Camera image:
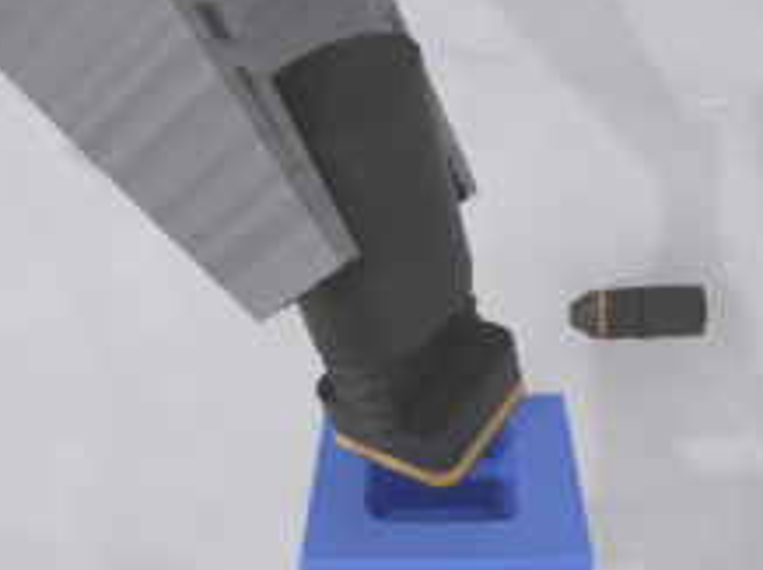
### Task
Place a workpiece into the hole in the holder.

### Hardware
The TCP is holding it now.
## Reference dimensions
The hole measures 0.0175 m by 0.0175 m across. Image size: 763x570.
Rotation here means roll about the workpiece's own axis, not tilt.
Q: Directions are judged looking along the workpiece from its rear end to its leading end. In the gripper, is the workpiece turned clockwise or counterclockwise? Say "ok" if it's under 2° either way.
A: clockwise
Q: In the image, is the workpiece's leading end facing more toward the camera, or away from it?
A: away
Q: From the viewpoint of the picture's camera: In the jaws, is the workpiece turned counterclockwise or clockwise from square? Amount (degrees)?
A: 20° clockwise
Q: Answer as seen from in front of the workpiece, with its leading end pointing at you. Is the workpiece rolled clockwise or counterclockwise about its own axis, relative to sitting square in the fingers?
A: counterclockwise
